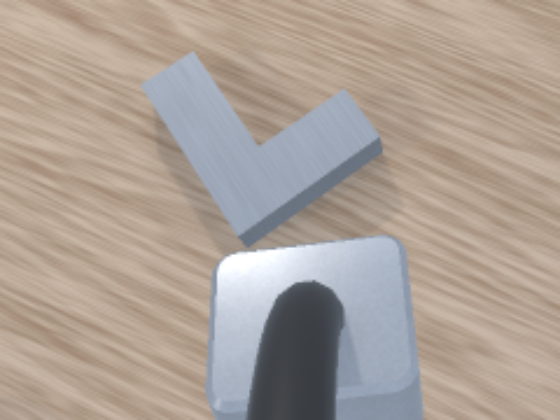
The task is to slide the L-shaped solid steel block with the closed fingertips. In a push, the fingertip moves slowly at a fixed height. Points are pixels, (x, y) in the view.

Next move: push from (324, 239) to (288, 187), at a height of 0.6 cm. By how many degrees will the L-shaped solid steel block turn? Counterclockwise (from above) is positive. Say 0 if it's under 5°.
0
